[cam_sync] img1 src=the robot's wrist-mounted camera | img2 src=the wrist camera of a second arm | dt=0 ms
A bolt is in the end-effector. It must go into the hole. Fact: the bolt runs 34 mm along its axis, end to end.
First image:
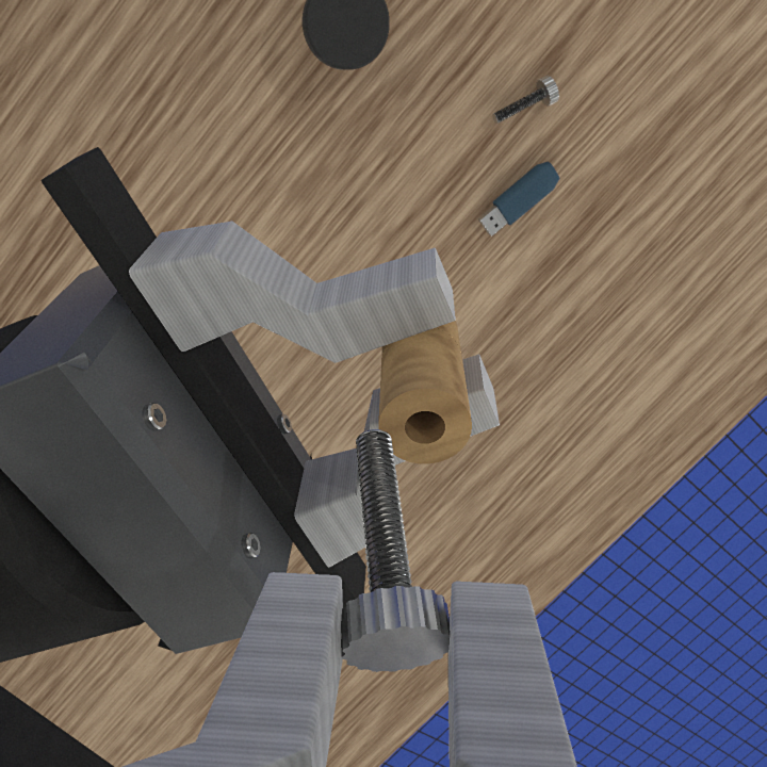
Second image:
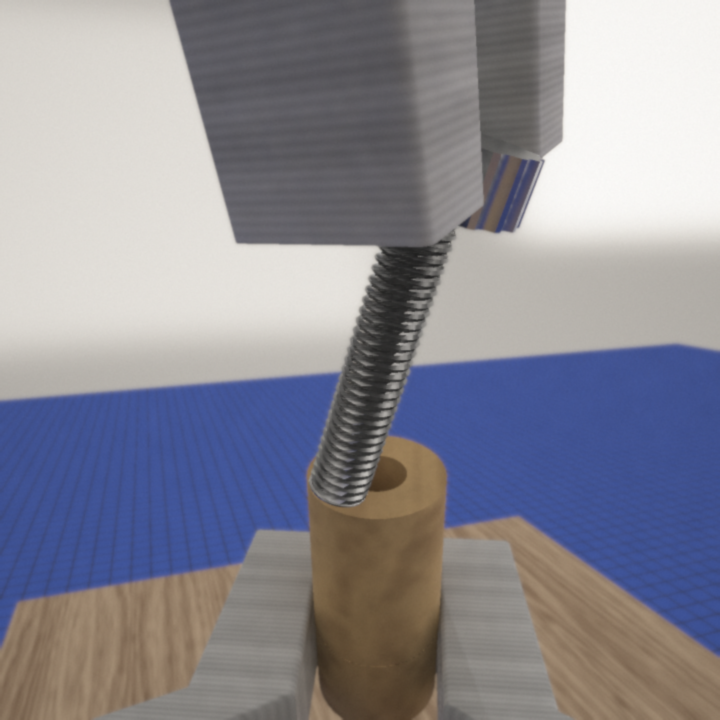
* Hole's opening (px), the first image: (425, 427)
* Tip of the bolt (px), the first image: (373, 439)
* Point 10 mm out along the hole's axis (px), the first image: (427, 466)
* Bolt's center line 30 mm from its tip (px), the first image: (394, 618)
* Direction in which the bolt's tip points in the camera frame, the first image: [-0.10, -0.73, 0.67]
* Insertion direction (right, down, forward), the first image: [0.02, -0.54, 0.84]
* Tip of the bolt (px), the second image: (337, 488)
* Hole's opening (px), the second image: (376, 472)
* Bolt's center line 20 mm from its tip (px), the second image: (396, 303)
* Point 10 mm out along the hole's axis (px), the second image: (376, 393)
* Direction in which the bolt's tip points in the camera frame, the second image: [-0.26, 0.86, 0.43]
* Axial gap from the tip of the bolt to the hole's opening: 3.5 mm
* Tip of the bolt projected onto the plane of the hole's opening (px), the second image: (338, 517)
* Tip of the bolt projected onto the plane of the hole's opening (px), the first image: (374, 426)
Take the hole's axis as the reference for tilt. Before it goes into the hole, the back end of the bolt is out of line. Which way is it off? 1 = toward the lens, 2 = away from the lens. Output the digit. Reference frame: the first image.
2
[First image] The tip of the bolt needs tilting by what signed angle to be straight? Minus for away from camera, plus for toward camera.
-15°
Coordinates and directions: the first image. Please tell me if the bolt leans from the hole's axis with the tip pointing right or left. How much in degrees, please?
Left, 7 deg
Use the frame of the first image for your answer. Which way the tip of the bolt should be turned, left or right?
It should be turned to the right.
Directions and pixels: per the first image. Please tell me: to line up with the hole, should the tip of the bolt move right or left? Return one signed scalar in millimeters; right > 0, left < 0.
8.4
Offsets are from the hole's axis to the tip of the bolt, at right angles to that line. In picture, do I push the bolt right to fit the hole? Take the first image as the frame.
Yes
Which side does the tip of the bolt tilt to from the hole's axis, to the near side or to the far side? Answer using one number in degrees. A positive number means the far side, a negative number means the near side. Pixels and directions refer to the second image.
1
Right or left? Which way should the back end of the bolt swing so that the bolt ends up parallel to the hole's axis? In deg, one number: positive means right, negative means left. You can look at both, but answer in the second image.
-16
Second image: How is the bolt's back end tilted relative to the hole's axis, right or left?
Right
